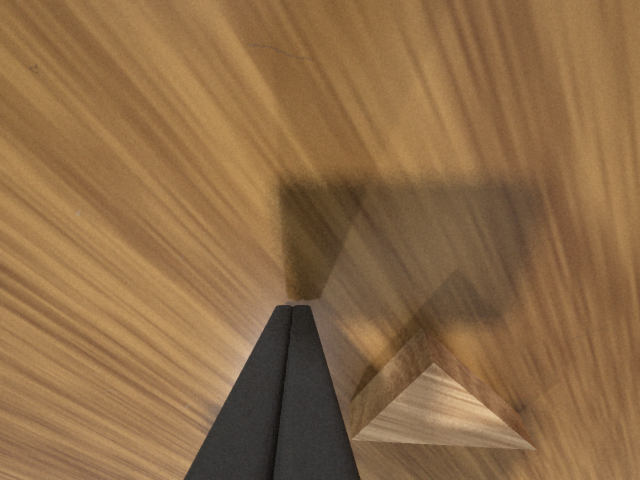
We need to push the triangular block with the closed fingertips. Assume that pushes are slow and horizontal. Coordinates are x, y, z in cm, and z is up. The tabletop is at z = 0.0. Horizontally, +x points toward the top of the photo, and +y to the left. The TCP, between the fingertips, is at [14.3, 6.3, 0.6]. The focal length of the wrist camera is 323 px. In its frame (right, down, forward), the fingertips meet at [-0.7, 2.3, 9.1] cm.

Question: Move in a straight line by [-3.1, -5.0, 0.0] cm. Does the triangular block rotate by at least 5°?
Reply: Yes.
